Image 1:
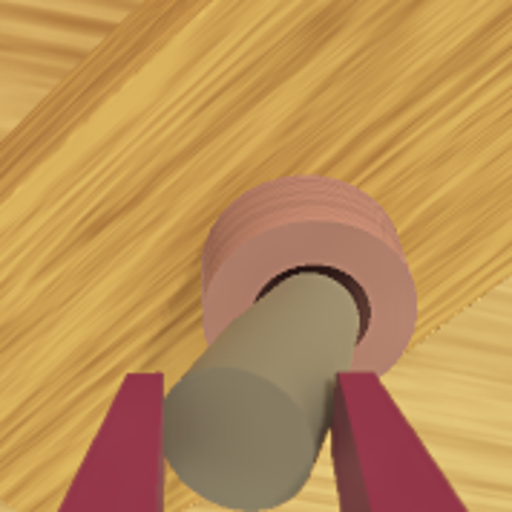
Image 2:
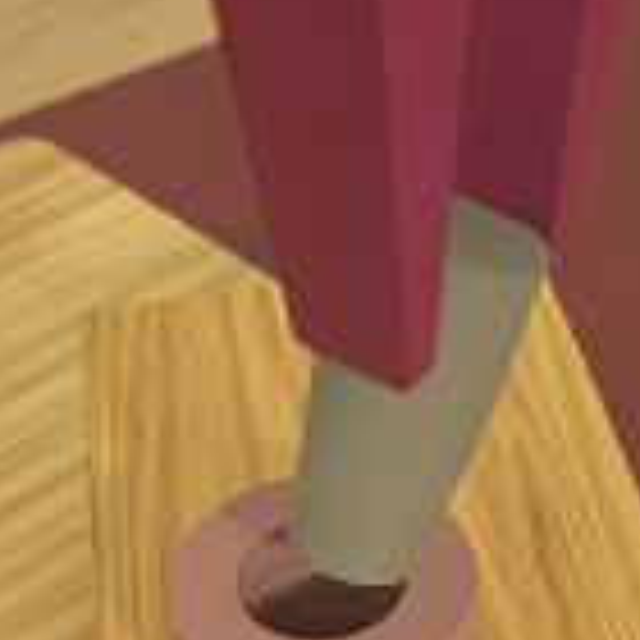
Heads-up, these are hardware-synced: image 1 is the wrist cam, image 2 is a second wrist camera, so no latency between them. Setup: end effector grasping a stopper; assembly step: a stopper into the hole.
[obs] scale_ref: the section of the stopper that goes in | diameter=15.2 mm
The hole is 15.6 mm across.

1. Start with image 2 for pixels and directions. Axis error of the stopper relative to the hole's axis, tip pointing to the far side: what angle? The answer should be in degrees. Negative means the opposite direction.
-11
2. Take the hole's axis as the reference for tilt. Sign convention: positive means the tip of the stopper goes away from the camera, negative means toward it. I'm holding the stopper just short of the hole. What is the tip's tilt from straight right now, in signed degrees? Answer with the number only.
-11
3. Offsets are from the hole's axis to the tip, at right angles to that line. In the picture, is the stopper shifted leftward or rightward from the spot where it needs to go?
It's shifted rightward.
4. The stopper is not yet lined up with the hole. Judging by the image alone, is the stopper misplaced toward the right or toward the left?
Toward the right
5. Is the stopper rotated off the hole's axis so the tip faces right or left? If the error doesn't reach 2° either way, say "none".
Left
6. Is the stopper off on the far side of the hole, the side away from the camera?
No
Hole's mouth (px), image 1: [310, 317]
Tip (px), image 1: [313, 317]
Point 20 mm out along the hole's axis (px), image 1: [327, 415]
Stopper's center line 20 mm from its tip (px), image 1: [265, 392]
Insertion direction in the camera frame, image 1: [0.01, -0.60, 0.80]
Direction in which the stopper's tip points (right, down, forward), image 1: [0.36, -0.44, 0.82]
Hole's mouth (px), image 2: [321, 577]
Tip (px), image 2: [352, 546]
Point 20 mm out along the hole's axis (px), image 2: [304, 405]
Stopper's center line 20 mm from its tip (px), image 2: [416, 343]
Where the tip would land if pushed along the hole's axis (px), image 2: [355, 588]
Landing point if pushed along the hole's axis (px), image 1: [308, 294]
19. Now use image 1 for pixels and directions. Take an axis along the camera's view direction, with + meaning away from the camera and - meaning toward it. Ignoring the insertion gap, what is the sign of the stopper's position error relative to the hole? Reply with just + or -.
-
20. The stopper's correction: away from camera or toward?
Away from the camera.
